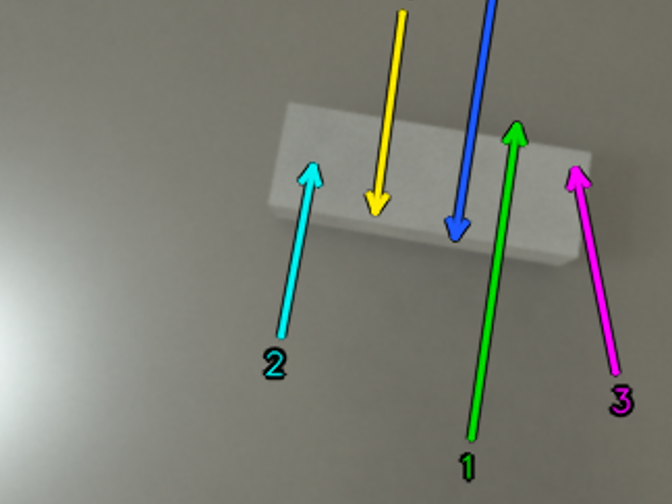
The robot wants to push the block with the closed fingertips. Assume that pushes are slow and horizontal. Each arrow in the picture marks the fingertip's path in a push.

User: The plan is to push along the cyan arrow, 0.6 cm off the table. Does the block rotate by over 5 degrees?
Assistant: Yes
